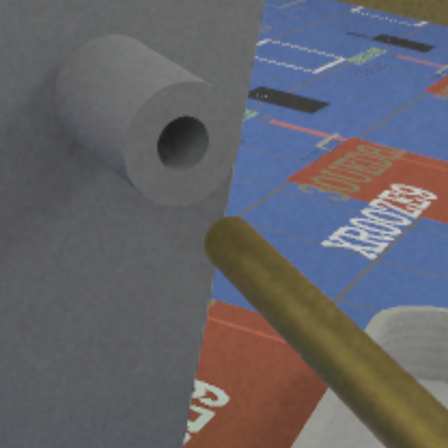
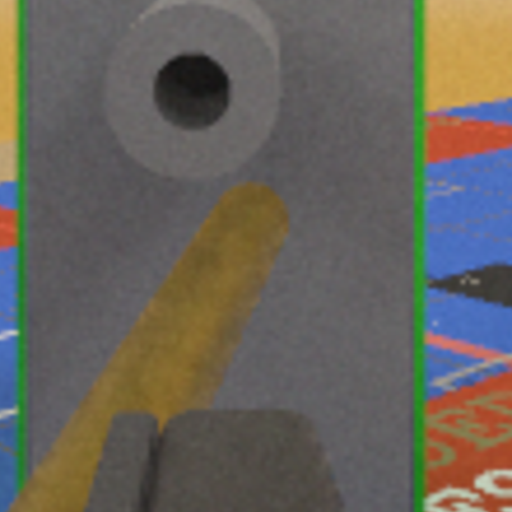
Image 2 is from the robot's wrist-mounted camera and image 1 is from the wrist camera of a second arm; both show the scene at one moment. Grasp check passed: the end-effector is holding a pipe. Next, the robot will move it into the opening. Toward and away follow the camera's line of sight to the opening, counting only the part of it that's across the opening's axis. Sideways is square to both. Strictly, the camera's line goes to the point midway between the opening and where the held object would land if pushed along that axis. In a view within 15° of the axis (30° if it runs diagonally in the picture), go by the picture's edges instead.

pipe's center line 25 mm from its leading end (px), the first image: [295, 307]
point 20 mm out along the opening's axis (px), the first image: [244, 186]
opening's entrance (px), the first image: [183, 143]
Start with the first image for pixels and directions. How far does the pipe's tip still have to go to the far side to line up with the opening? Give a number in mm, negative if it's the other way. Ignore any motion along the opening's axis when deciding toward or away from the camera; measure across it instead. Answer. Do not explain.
-11.5
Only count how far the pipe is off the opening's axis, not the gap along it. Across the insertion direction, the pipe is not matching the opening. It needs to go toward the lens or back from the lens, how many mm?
Toward the lens, 11.5 mm.
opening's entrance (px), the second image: [192, 91]
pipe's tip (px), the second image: [251, 220]
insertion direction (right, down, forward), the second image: [0.00, 0.00, 1.00]
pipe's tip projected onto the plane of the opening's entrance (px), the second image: [252, 204]
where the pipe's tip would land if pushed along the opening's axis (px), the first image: [207, 224]
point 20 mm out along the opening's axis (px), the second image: [180, 122]
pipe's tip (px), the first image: [229, 241]
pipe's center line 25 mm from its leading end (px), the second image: [215, 284]
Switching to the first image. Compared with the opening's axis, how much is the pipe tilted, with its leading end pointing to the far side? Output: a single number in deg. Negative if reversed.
5
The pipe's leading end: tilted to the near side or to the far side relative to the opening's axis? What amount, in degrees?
5 degrees to the far side
